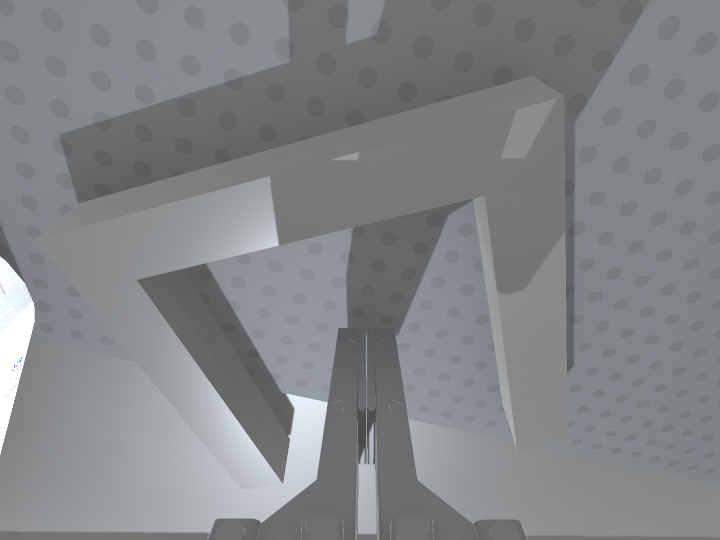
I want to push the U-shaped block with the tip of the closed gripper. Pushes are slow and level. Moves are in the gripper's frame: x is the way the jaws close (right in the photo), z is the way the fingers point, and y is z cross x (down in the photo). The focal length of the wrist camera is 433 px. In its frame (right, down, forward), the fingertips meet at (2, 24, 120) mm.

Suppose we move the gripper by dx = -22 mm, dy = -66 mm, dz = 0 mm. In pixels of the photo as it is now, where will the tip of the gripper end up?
(250, 110)

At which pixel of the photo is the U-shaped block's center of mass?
(336, 303)

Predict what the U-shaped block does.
It slides along with almost no turn.
